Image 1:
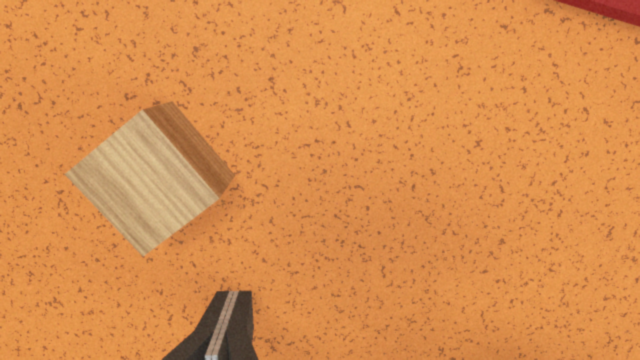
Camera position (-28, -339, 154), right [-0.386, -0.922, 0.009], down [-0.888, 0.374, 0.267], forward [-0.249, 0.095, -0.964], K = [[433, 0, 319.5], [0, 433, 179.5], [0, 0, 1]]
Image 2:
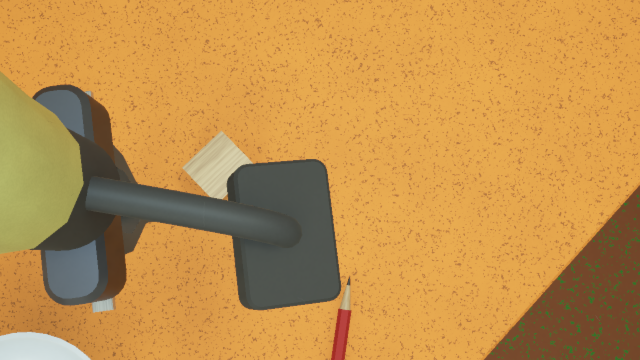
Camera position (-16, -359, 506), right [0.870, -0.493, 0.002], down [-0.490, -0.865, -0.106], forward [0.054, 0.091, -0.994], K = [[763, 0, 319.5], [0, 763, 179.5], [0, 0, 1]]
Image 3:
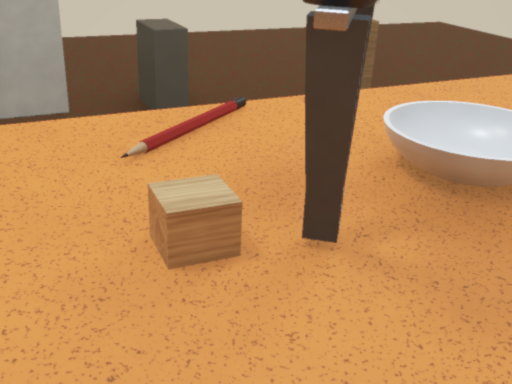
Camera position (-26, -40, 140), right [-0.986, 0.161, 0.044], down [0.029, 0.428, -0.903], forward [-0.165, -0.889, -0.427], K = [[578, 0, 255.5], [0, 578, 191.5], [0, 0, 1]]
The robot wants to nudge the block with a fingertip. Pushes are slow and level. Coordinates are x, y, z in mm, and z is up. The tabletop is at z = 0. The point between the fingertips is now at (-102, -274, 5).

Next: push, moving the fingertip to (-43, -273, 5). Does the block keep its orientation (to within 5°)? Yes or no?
No
